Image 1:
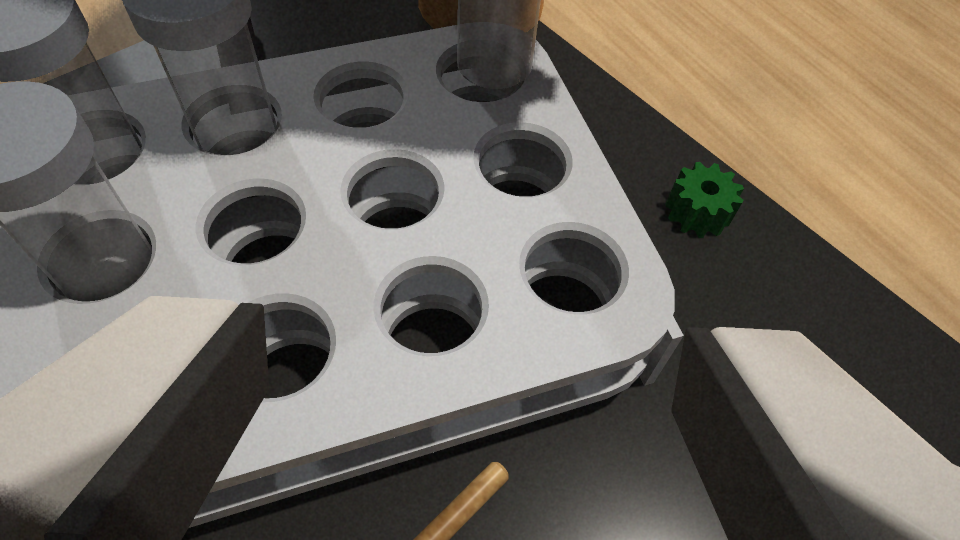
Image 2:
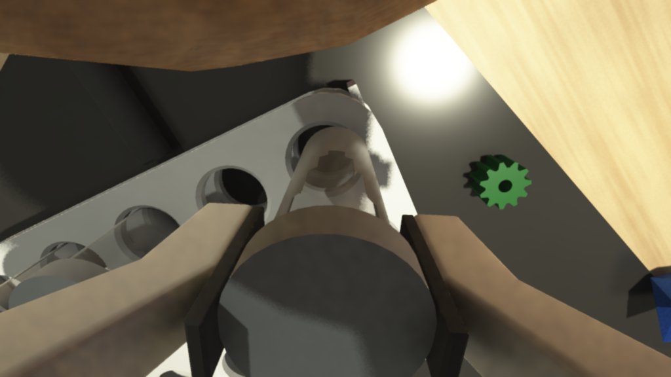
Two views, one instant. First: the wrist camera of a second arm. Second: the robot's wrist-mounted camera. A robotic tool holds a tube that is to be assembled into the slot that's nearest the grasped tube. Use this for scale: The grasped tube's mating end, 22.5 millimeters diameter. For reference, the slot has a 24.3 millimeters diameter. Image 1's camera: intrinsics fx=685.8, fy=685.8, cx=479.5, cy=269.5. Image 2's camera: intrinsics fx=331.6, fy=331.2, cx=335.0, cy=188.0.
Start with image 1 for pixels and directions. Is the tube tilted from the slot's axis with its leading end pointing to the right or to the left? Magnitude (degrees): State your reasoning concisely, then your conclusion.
Leading end at (494, 65)
20 mm back along its center line: (498, 8)
If it were straight, that would be at (498, 8)
The difference has a component of 0.0 px to the left
At about 3.63 px/mm, that's 0.0 / 3.63 = 0.0 mm
Its back end leans asin(0.0 / 20) = 0° that way
=> 0 degrees
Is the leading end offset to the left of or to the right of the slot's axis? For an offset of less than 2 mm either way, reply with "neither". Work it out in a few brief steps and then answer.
Leading end at (494, 65), slot at (481, 69)
Gap along the axis ≈ 1.4 mm
Pushed straight in, it lands at (494, 69)
Its miss has a component of 13.1 px to the right
Scale that way ≈ 3.32 px/mm
Offset = 13.1 / 3.32 = 3.9 mm
=> right
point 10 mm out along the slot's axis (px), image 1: (482, 42)
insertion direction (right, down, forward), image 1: [-0.04, 0.54, 0.84]
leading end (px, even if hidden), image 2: (335, 159)
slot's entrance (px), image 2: (324, 160)
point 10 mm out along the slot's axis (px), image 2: (323, 169)
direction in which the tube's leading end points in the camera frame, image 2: [0.02, -0.36, 0.93]
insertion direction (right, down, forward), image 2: [0.02, -0.36, 0.93]
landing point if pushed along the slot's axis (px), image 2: (336, 158)
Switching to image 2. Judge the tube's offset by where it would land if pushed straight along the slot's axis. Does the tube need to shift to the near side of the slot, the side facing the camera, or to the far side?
far
